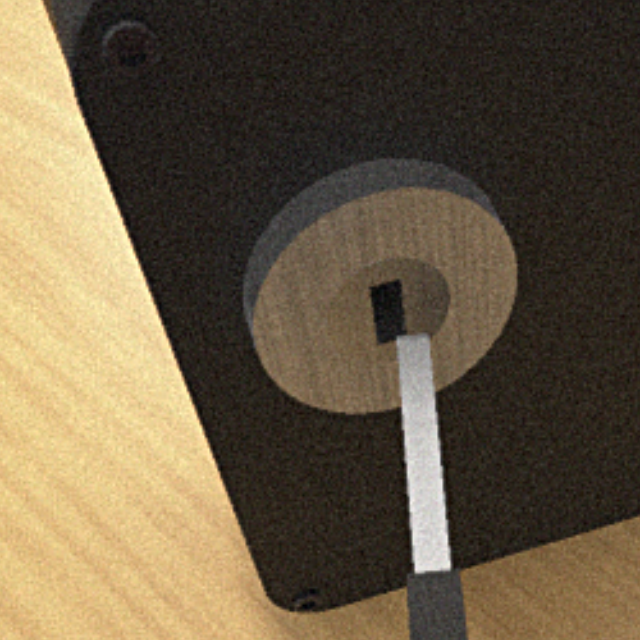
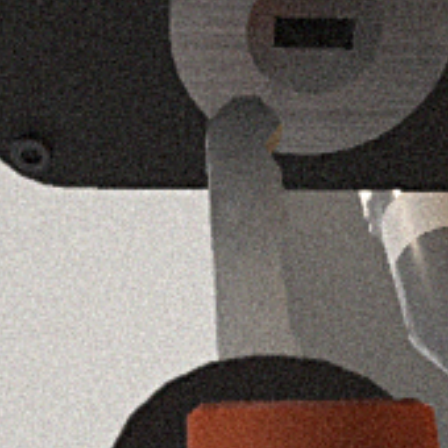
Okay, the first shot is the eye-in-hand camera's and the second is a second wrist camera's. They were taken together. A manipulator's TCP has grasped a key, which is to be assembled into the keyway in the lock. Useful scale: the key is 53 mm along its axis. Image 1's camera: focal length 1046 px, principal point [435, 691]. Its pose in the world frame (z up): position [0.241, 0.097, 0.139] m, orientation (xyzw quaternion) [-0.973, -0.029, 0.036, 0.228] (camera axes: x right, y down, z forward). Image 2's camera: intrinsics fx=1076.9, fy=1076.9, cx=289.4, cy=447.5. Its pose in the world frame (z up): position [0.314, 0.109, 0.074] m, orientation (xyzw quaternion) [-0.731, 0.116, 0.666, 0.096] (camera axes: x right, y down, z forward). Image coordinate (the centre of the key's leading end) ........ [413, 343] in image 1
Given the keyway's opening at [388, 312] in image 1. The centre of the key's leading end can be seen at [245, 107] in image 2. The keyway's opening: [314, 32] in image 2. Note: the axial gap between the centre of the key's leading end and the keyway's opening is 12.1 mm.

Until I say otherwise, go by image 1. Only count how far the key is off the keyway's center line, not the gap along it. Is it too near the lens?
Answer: Yes

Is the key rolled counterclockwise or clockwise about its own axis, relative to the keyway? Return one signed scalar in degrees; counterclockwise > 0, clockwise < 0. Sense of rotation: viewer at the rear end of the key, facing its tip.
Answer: -1
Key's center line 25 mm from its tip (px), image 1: [433, 576]
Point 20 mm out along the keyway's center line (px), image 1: [449, 457]
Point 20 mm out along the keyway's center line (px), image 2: [334, 155]
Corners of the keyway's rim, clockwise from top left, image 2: [275, 16], [355, 17], [352, 49], [273, 47]
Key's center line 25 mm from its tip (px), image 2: [263, 344]
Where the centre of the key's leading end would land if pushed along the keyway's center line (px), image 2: [240, 36]
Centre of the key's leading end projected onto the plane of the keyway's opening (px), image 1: [376, 256]

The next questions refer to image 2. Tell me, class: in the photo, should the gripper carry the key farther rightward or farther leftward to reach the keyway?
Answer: It should carry it farther rightward.

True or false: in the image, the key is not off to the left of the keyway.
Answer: False
